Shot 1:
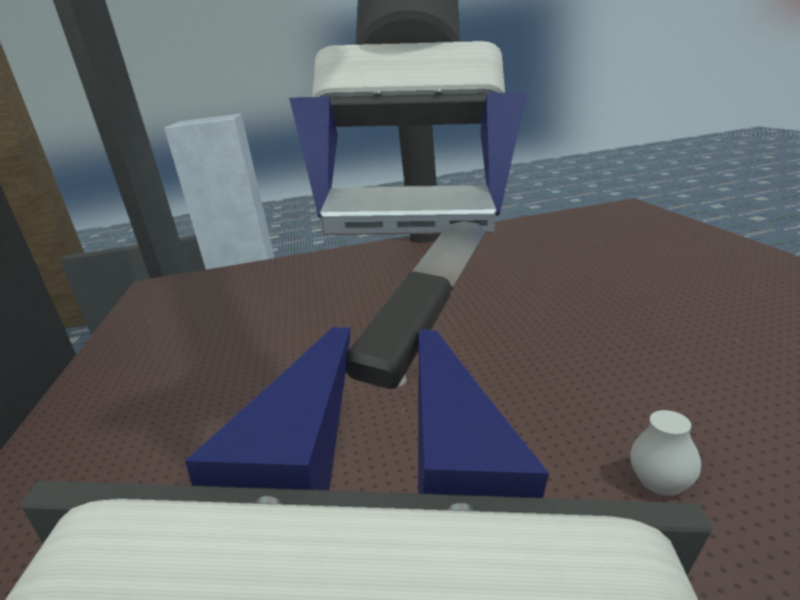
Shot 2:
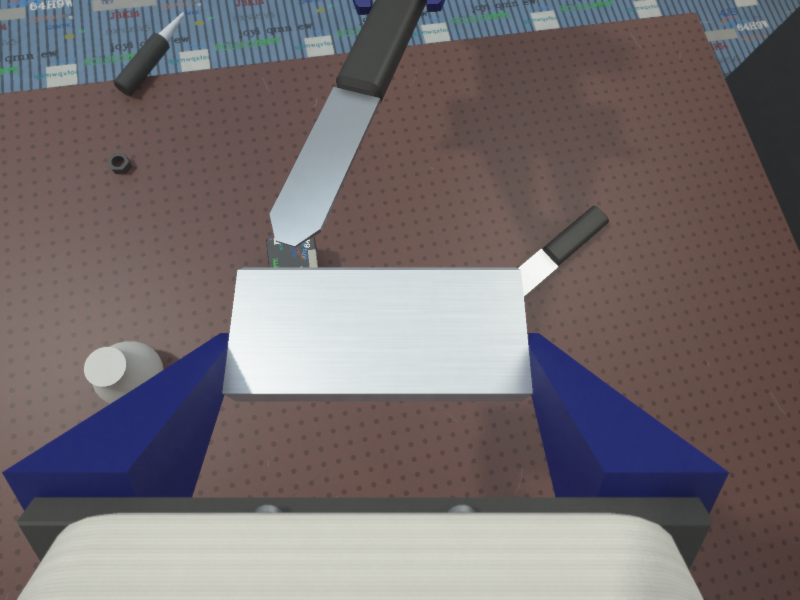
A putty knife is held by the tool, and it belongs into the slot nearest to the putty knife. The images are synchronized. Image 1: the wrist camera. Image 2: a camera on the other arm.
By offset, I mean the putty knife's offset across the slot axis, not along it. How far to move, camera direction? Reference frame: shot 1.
3.4 mm away from the camera.

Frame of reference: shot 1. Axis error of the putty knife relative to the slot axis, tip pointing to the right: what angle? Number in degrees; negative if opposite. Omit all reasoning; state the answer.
18.5

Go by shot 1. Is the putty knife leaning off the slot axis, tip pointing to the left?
no

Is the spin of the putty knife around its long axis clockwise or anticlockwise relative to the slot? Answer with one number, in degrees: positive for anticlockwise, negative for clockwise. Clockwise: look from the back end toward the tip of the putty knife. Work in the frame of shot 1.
-2.7

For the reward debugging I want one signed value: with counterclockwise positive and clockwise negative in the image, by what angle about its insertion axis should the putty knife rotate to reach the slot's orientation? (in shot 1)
2.7°

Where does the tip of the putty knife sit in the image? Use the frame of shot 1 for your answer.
(470, 223)

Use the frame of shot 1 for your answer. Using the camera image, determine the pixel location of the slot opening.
(468, 223)

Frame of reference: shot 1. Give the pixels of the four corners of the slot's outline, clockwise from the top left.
(449, 220), (488, 220), (487, 226), (449, 226)

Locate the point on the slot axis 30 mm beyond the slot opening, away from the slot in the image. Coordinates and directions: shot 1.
(474, 249)

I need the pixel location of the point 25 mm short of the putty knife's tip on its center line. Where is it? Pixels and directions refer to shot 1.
(456, 244)

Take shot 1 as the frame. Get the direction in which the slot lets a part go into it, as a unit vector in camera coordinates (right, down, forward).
[0.03, -0.52, 0.86]

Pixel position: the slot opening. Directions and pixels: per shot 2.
(285, 274)

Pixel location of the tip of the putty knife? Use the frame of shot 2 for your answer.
(285, 243)

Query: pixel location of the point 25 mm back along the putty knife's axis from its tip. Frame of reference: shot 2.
(315, 180)

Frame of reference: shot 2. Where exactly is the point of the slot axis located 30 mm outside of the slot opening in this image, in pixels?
(292, 192)

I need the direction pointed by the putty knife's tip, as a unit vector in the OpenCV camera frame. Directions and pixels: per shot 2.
[-0.33, 0.88, -0.33]

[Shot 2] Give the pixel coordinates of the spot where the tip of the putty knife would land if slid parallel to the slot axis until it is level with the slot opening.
(283, 269)

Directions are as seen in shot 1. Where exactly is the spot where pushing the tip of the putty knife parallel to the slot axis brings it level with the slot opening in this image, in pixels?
(469, 216)

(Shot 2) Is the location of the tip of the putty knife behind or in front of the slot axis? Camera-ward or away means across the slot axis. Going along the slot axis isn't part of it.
in front
